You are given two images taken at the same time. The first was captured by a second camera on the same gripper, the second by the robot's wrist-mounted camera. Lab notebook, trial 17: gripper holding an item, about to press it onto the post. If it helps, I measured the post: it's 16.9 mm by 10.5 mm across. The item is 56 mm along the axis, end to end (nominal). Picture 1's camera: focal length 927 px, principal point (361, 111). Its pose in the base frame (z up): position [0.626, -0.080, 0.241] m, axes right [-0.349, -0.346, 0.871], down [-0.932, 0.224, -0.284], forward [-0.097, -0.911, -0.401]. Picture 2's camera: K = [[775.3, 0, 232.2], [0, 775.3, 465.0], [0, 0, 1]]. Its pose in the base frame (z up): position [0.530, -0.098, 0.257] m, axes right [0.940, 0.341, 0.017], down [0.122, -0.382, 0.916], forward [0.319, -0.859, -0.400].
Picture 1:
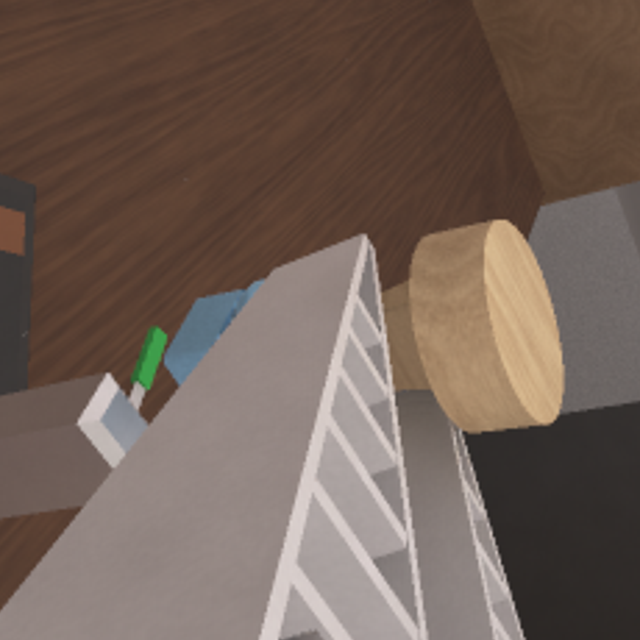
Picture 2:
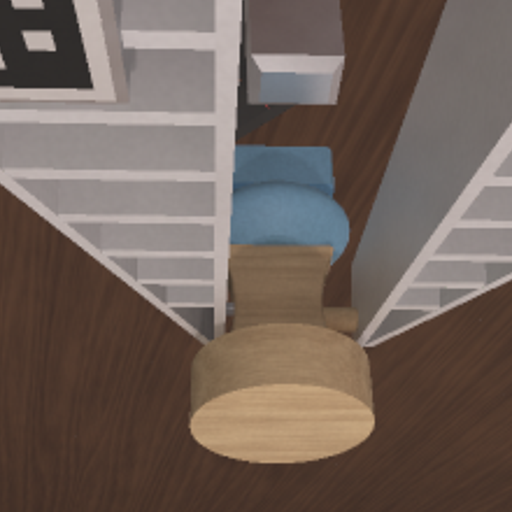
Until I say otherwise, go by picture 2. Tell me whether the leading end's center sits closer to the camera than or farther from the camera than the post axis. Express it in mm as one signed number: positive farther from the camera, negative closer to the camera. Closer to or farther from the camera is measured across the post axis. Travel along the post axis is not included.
14
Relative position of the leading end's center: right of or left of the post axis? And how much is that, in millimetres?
5 mm left
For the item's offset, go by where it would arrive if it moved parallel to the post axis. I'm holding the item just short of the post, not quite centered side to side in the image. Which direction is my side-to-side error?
Leftward.
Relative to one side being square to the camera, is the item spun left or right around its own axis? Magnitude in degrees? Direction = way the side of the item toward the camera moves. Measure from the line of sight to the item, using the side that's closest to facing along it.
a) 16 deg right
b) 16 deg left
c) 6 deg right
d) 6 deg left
c
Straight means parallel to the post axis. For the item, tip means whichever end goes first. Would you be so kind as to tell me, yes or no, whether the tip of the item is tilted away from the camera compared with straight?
Yes
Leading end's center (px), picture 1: (211, 372)
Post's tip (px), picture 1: (131, 432)
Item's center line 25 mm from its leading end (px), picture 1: (338, 351)
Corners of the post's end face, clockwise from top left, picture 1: (119, 387), (161, 443), (144, 477), (100, 420)
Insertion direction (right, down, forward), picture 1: [-0.87, 0.28, 0.40]
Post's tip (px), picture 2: (295, 88)
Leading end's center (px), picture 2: (272, 175)
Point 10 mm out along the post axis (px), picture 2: (298, 128)
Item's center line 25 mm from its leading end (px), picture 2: (276, 276)
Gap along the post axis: 7 mm
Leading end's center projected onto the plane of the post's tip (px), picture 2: (271, 148)
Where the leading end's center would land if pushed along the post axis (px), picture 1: (177, 380)
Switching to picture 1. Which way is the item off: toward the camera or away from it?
Away from the camera, 13 mm.
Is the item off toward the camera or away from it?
away
